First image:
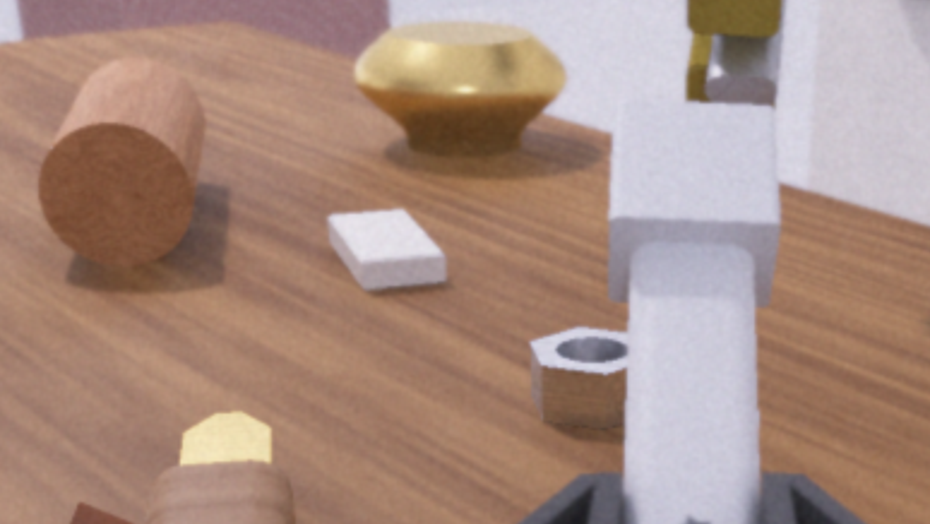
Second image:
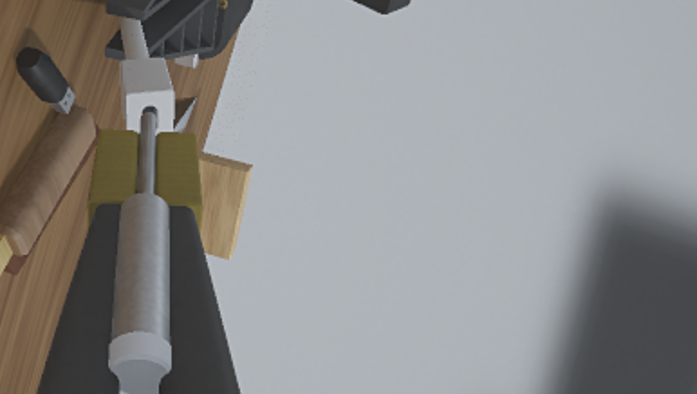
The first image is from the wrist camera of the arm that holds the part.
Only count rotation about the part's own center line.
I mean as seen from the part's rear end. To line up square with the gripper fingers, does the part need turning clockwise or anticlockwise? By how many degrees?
3° anticlockwise
